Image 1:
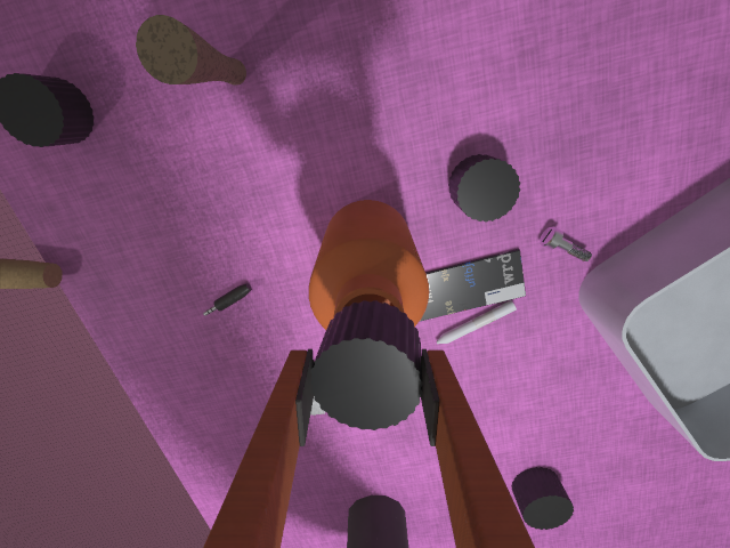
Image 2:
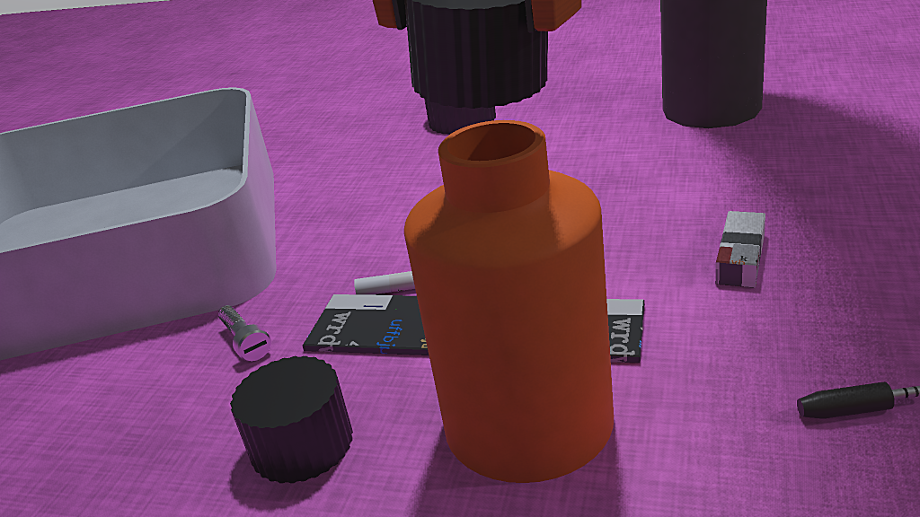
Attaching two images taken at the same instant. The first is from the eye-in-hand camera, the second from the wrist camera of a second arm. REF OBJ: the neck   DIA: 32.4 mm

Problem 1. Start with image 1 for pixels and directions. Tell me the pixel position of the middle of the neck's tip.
(369, 320)
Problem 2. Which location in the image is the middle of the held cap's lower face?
(372, 343)
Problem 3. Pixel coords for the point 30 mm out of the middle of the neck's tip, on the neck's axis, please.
(370, 359)
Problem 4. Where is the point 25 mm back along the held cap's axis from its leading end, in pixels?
(365, 383)
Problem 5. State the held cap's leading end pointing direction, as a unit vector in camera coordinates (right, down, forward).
[0.11, -0.39, 0.91]
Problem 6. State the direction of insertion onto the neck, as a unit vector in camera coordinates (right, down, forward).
[0.00, -0.39, 0.92]
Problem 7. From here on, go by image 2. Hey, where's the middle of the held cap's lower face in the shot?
(479, 80)
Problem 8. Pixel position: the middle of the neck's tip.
(491, 141)
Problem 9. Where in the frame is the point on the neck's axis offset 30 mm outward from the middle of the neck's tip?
(478, 43)
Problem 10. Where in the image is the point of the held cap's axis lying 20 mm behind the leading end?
(476, 11)
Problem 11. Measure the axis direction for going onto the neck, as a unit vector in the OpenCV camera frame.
[0.14, 0.84, 0.52]
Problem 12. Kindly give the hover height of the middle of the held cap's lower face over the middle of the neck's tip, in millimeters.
19.2 mm
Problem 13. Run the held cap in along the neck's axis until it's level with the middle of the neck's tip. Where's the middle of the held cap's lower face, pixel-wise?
(487, 141)
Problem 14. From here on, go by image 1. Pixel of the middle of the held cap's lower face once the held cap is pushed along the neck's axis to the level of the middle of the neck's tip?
(371, 319)
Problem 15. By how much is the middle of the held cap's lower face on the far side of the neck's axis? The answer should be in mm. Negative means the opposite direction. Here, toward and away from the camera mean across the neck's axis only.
-0.3
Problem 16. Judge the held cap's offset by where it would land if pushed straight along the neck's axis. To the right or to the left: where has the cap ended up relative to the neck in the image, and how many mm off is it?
To the right, 1.0 mm
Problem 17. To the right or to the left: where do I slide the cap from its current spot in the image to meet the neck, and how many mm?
To the left, 1.0 mm
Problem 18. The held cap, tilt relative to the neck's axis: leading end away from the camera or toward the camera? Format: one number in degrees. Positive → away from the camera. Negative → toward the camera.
0
